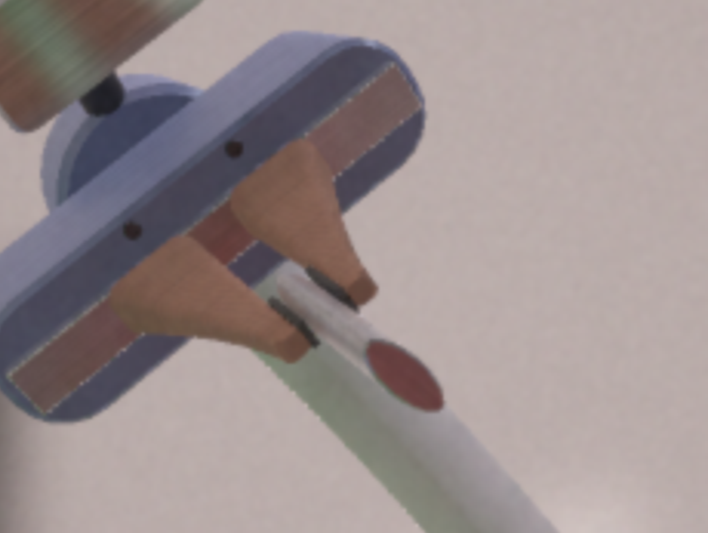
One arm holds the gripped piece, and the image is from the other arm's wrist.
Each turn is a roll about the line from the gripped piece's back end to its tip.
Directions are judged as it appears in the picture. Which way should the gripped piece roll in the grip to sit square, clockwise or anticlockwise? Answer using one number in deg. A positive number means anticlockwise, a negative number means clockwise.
-11
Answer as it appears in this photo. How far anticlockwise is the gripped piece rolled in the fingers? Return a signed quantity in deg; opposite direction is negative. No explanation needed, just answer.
+11
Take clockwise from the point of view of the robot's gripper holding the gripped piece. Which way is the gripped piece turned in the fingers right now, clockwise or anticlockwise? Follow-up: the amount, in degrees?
Clockwise, 11°
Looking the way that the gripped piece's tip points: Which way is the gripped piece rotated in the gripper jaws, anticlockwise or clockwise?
Clockwise
